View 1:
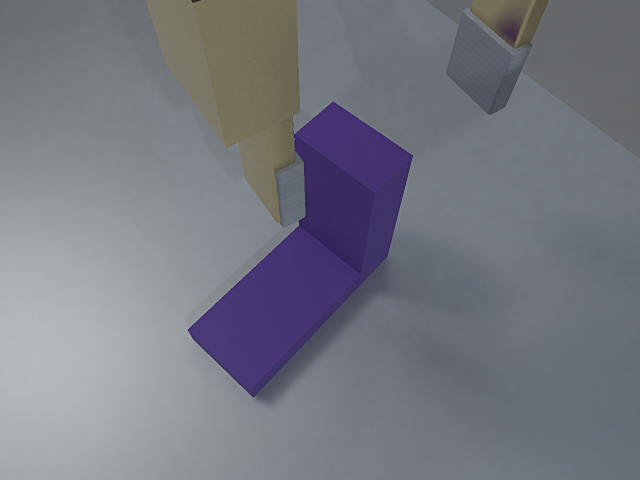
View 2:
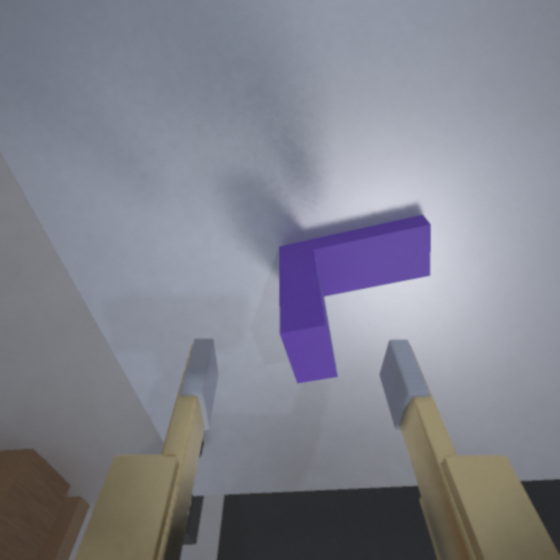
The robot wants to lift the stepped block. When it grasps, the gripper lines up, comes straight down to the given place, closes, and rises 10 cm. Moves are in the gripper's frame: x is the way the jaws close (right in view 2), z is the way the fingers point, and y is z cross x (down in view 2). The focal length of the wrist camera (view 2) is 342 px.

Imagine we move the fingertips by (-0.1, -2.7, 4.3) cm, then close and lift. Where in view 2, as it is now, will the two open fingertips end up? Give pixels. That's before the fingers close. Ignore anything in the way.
(222, 246) and (370, 248)

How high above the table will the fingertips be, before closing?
3.5 cm

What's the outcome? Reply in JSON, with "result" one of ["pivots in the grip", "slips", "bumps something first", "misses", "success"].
{"result": "misses"}

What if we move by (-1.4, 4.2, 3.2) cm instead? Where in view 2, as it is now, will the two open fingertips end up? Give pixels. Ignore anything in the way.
(207, 362) and (330, 362)

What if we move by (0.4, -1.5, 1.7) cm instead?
(228, 302) and (388, 303)

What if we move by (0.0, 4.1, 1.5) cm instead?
(228, 387) and (361, 388)

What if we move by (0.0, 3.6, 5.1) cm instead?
(234, 331) and (350, 332)
